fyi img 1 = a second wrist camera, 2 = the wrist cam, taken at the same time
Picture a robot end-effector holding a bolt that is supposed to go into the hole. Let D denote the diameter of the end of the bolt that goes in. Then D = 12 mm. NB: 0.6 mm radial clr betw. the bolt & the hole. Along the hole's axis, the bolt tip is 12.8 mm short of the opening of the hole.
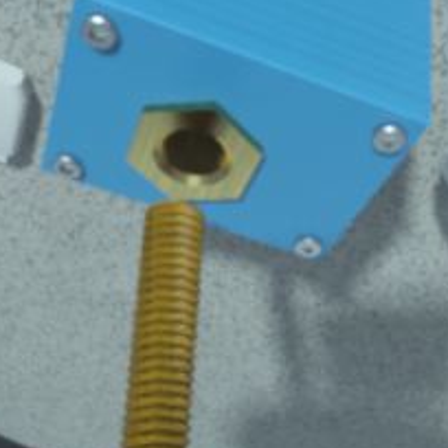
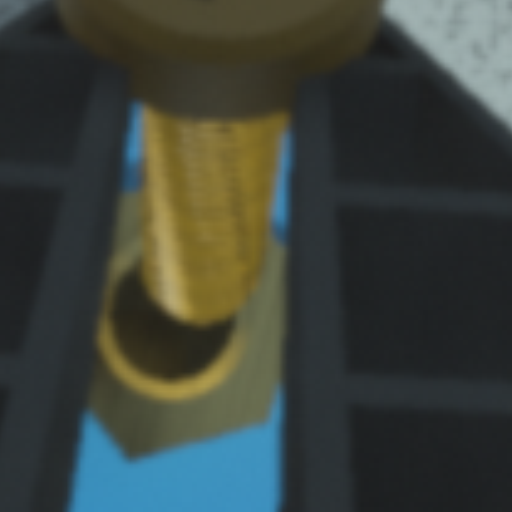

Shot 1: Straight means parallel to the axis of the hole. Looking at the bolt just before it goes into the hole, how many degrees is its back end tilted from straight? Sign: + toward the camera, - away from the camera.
-6°
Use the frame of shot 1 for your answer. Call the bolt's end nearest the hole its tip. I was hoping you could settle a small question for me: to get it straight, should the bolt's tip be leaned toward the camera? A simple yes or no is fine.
No
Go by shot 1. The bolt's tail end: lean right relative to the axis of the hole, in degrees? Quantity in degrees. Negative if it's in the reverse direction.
7
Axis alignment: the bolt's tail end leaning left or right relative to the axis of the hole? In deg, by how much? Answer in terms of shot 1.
7 degrees right
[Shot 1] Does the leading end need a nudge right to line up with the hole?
Yes
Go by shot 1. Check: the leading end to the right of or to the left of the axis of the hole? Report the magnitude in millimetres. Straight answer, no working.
1 mm left
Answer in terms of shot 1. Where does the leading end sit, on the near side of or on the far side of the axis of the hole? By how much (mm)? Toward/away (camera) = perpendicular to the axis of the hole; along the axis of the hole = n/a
3 mm to the far side
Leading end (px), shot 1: [174, 215]
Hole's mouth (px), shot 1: [192, 158]
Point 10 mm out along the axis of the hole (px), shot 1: [183, 195]
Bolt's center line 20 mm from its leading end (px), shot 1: [166, 308]
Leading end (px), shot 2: [203, 260]
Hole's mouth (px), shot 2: [175, 310]
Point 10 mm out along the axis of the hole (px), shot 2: [186, 294]
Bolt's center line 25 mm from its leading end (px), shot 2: [210, 170]
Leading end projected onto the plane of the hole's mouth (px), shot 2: [188, 282]
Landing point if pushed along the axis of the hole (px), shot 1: [186, 166]
